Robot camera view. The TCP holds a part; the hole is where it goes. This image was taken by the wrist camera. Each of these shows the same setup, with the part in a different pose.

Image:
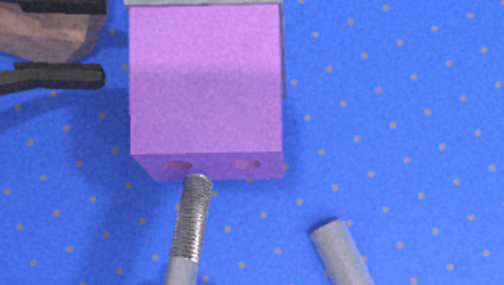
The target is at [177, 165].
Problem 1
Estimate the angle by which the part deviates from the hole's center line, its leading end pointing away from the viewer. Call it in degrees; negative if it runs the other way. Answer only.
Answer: 23
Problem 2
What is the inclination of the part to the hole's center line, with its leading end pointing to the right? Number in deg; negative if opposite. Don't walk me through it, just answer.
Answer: 9

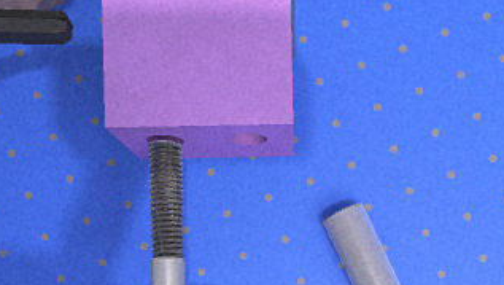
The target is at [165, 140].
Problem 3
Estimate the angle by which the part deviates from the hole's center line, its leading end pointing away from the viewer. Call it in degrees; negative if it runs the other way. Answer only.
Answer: 0
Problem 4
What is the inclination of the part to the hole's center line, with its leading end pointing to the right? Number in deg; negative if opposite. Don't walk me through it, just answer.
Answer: 0

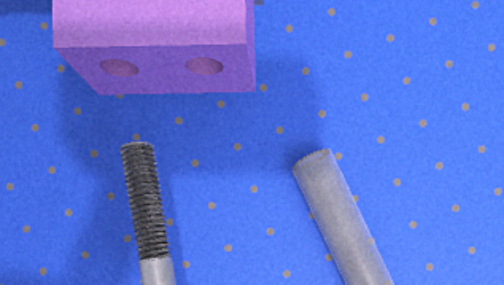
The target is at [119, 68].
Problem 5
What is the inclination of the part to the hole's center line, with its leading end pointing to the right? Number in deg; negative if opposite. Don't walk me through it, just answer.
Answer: -8

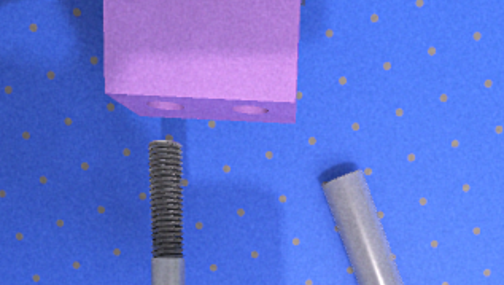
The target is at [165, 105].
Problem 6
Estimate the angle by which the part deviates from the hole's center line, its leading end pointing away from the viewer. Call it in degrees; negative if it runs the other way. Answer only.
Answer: 10
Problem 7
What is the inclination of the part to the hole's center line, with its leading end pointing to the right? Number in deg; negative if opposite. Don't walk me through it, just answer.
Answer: -1

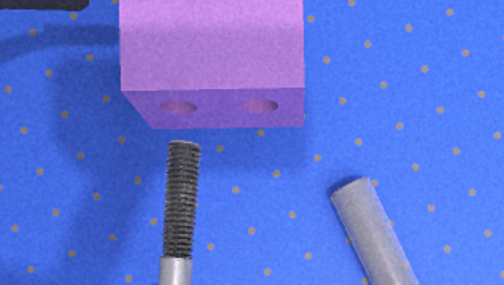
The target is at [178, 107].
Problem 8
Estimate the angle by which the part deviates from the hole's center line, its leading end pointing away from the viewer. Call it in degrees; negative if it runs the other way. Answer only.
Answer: -2
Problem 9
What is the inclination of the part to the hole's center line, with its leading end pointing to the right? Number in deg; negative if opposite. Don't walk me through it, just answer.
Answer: 5

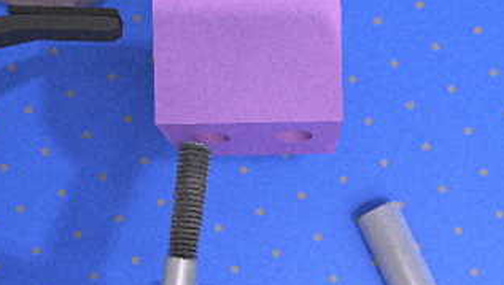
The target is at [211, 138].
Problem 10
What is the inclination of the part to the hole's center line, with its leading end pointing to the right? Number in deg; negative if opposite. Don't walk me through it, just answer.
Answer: 8
